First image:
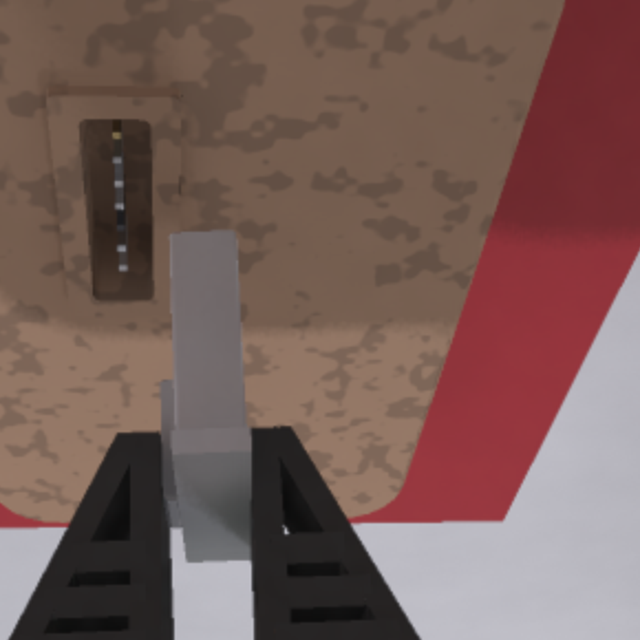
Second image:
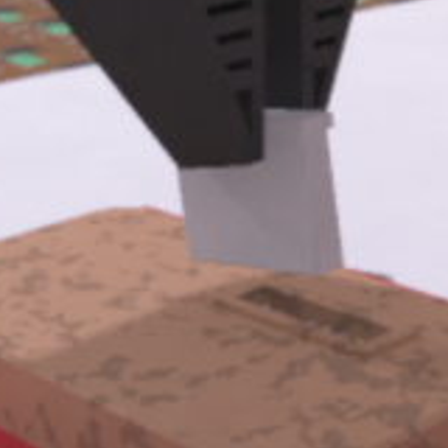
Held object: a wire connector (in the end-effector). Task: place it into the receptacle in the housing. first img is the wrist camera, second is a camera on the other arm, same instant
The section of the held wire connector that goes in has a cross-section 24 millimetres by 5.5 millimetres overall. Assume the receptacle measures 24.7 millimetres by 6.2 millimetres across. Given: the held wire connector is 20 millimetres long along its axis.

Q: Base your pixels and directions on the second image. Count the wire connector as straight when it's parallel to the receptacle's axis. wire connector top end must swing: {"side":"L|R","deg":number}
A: {"side":"R","deg":5.6}
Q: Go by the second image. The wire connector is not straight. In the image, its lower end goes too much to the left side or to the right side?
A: right
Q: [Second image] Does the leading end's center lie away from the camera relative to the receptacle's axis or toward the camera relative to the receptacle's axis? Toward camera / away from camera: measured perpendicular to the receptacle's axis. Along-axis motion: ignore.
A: Toward
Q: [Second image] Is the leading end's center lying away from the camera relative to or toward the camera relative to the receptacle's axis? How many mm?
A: Toward, 4.9 mm
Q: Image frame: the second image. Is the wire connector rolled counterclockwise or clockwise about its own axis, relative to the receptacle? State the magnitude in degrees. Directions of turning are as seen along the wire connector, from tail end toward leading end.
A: Counterclockwise, 3.3°
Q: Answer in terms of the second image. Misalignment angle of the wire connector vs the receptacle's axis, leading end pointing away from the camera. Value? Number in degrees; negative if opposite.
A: -4.7
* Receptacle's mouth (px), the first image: (119, 218)
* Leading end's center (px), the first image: (206, 303)
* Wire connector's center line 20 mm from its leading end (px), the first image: (215, 509)
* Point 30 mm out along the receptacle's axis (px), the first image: (117, 500)
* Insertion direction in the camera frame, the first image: [-0.05, -0.87, 0.49]
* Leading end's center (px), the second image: (264, 262)
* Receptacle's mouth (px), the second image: (311, 312)
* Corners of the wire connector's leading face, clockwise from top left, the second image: (187, 260), (215, 249), (346, 265), (318, 277)
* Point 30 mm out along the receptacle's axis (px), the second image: (305, 102)
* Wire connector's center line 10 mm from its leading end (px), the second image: (254, 190)
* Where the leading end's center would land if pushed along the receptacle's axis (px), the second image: (266, 327)
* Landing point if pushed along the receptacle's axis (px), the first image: (203, 225)
